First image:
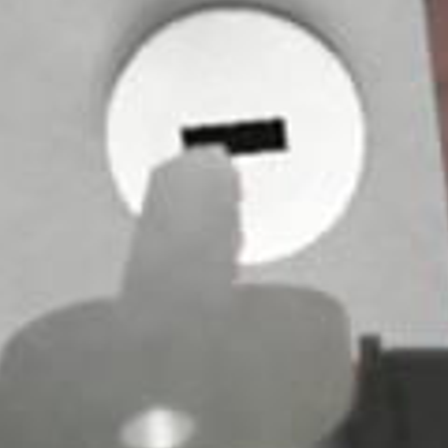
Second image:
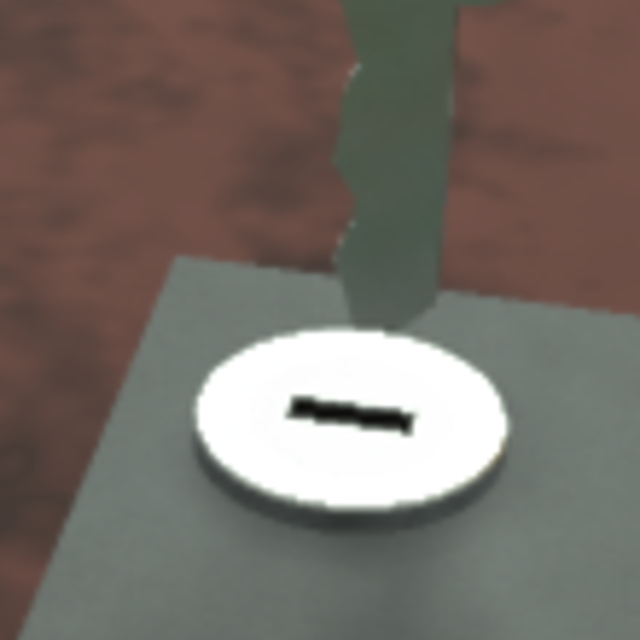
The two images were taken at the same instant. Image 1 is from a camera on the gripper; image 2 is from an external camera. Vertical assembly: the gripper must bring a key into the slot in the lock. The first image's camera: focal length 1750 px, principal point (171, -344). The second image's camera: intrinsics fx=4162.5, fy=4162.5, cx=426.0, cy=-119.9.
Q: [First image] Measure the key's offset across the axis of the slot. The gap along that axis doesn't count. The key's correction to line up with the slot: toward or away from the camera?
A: Away
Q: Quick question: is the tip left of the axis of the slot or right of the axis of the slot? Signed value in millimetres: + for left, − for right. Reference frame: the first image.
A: 1.9
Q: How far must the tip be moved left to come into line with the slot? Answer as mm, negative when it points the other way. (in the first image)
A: -1.9
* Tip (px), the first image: (207, 162)
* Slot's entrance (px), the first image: (234, 139)
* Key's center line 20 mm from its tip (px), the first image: (191, 272)
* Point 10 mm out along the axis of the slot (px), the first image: (228, 185)
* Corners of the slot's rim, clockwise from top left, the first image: (178, 126), (285, 115), (290, 152), (183, 163)
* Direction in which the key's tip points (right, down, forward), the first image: [0.08, -0.09, 0.99]
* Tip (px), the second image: (375, 324)
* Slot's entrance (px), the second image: (351, 415)
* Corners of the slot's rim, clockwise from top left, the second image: (291, 394), (418, 411), (411, 436), (283, 419)
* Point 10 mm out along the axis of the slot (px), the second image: (357, 294)
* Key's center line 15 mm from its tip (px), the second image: (386, 136)
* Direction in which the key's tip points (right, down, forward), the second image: [-0.05, 0.89, 0.45]
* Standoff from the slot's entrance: 8.8 mm
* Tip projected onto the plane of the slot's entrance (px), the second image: (369, 430)
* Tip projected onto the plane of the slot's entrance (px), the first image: (213, 123)
